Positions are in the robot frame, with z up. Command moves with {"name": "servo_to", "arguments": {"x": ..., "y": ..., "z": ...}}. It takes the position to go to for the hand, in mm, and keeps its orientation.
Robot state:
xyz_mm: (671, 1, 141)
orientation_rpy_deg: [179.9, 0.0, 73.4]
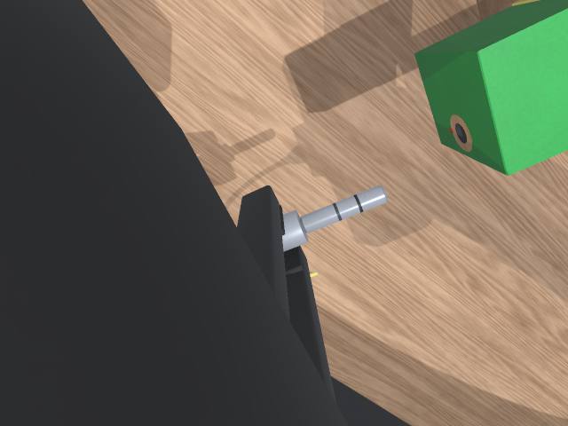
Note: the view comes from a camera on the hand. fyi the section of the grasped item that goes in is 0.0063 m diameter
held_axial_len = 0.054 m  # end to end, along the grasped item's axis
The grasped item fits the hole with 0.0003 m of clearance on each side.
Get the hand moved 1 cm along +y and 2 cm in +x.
{"name": "servo_to", "arguments": {"x": 691, "y": 11, "z": 141}}
